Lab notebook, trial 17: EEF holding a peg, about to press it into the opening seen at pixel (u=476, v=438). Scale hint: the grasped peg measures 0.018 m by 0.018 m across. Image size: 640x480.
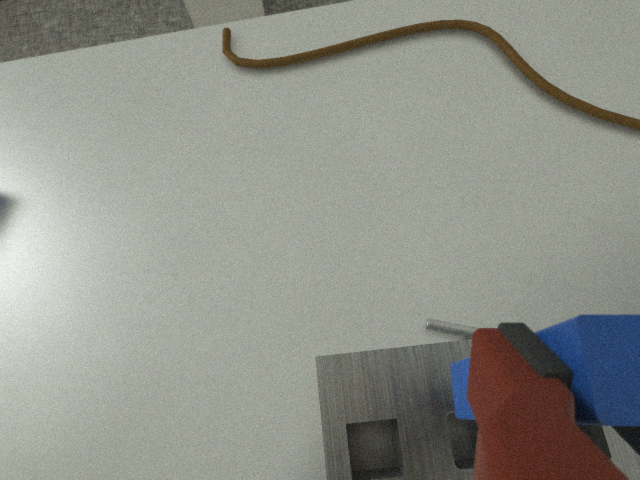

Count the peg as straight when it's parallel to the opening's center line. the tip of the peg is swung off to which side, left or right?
left
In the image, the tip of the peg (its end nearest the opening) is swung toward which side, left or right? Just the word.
left
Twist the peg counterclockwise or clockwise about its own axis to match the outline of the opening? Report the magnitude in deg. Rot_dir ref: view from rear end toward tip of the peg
Counterclockwise, 6°
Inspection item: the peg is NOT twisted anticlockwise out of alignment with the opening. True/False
True
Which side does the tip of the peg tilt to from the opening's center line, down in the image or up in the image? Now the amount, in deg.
Down, 1°
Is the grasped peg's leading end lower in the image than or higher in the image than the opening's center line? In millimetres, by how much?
Higher, 16.6 mm
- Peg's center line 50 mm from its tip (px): (553, 379)
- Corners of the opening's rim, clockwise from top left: (445, 413), (496, 408), (509, 465), (456, 470)
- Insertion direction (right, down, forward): [0.07, 0.36, 0.93]
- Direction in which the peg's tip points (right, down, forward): [0.00, 0.37, 0.93]
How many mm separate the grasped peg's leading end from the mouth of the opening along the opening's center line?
Hard to tell when looking along the axis: about 23 to 44 mm. A look from the side would settle it.
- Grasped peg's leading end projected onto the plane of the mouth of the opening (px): (458, 393)
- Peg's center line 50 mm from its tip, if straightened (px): (538, 382)
